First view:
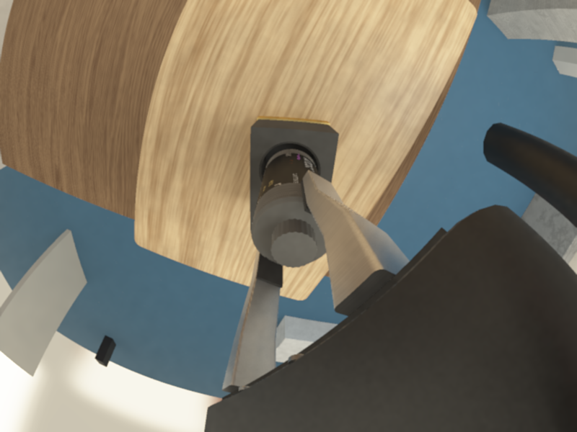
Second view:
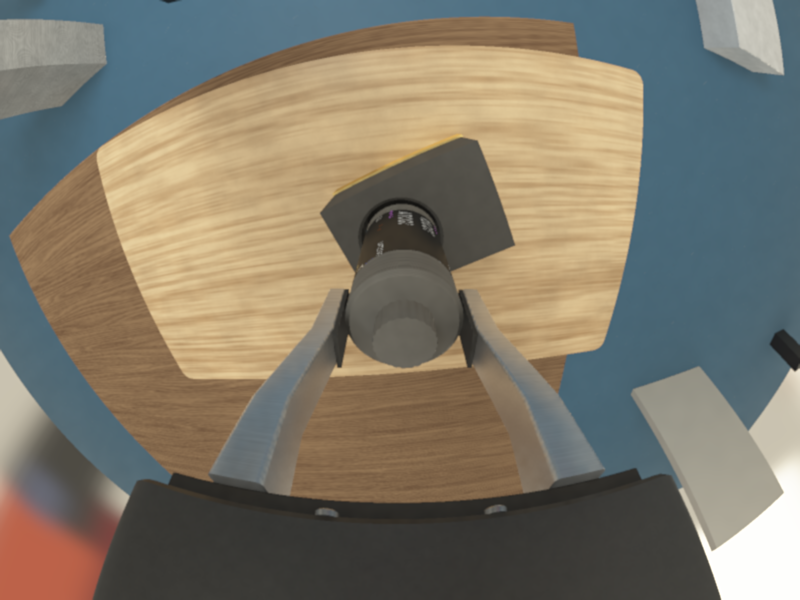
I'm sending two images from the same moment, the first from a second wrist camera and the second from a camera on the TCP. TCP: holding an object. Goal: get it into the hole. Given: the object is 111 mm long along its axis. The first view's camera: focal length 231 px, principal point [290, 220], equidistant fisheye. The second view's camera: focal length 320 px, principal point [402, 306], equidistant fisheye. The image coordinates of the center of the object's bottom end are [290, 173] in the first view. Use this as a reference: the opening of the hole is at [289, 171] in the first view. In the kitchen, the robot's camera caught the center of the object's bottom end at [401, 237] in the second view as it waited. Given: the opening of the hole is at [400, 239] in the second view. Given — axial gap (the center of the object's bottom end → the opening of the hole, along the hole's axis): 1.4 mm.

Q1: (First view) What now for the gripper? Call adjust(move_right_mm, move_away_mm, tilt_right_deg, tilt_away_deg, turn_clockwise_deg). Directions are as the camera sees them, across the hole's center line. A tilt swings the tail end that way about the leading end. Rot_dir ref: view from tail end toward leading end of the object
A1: adjust(-0.9, -1.1, 0, 0, 0)
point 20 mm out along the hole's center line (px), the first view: [290, 179]
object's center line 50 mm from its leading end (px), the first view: [291, 197]
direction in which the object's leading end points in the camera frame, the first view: [-0.01, -0.53, 0.85]
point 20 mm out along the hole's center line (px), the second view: [401, 250]
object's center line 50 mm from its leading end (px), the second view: [402, 270]
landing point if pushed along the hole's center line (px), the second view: [401, 237]
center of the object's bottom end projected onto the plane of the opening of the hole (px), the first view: [290, 172]
